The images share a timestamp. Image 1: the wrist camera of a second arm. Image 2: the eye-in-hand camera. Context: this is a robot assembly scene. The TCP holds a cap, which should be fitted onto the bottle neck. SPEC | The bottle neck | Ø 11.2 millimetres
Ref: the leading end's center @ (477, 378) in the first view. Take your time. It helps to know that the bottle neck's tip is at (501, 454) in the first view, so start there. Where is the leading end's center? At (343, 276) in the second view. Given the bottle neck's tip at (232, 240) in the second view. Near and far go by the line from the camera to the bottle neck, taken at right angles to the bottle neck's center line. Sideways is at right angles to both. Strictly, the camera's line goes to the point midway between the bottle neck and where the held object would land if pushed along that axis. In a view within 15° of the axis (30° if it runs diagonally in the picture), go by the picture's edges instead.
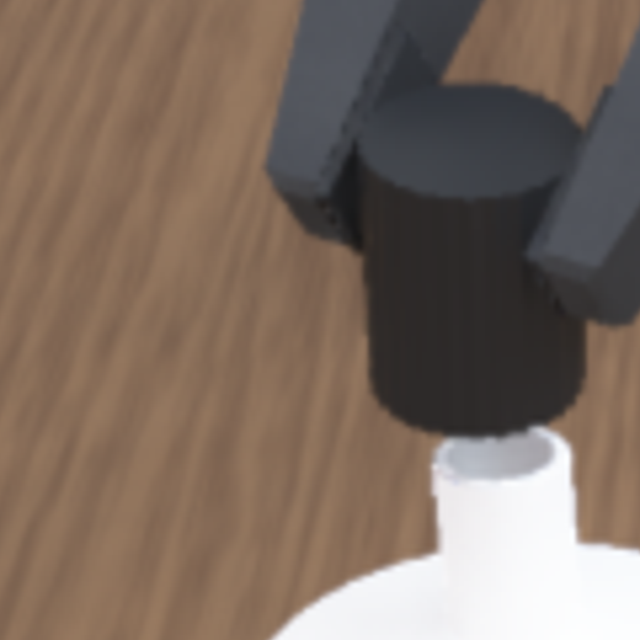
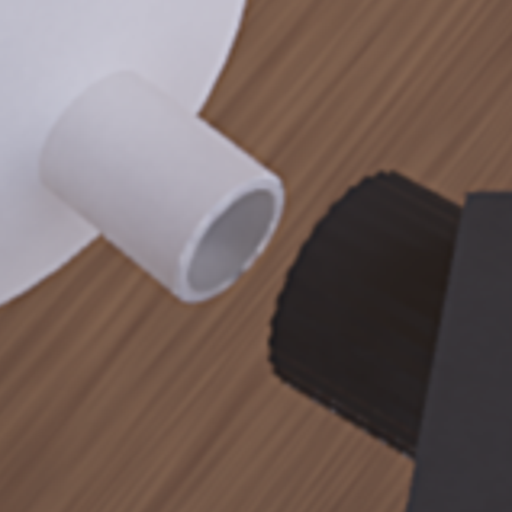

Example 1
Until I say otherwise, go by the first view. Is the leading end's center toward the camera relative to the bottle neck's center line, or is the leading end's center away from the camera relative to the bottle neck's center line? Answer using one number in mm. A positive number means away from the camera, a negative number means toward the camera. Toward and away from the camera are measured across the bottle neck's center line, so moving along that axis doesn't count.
-2.8
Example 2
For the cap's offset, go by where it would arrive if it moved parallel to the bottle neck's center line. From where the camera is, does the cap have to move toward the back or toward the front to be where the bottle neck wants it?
back
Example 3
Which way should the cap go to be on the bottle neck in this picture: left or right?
right
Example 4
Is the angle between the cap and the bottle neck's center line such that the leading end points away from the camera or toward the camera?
Away
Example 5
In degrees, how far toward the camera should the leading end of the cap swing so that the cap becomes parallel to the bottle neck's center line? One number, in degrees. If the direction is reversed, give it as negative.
8
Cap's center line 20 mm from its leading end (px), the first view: (471, 161)
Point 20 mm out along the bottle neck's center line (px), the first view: (483, 230)
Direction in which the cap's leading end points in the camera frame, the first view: [-0.04, 0.75, 0.66]
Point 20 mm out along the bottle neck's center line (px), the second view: (431, 397)
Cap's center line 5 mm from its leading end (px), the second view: (396, 307)
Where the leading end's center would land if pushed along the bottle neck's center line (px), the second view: (261, 213)
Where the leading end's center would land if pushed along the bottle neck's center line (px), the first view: (485, 471)
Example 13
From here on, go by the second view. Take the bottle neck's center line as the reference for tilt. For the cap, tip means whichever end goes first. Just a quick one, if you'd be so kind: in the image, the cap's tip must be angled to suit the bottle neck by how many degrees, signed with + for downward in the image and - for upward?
-7°
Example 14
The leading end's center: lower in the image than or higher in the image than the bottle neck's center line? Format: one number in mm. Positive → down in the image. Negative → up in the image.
-2.9
